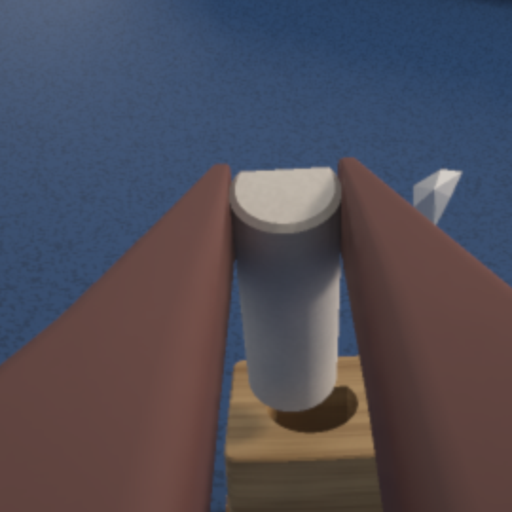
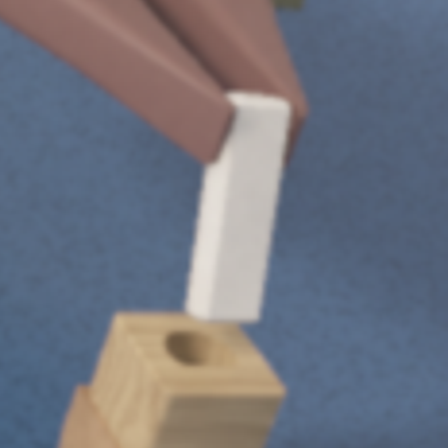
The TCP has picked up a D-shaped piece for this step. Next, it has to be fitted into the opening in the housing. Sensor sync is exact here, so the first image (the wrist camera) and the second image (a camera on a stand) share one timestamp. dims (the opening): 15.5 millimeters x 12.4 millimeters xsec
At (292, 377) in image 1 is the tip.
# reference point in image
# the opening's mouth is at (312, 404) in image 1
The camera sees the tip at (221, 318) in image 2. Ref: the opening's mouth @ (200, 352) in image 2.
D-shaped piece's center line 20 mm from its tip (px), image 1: (289, 304)
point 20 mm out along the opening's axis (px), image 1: (310, 306)
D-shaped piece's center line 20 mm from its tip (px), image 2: (236, 221)
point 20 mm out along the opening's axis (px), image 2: (231, 269)
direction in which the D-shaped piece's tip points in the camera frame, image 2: [-0.09, 0.96, 0.26]
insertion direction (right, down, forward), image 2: [-0.21, 0.80, 0.56]
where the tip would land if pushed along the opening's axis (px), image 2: (210, 347)
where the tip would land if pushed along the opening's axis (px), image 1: (293, 410)
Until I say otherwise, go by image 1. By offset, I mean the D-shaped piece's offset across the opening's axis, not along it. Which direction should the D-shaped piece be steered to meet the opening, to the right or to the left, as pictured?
It should be steered to the right.
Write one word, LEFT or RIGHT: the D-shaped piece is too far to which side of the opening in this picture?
LEFT
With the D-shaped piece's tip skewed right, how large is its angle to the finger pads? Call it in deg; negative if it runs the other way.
0
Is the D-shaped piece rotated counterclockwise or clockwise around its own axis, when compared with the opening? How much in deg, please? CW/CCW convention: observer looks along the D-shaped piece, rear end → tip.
1° counterclockwise
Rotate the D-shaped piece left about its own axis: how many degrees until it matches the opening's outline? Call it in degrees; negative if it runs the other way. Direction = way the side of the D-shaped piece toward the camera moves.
1
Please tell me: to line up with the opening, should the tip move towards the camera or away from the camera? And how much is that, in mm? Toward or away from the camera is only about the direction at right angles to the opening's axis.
1.6 mm away
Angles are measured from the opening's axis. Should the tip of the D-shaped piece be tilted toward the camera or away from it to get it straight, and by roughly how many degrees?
Toward the camera, 20°
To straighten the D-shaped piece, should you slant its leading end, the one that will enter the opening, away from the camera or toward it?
toward
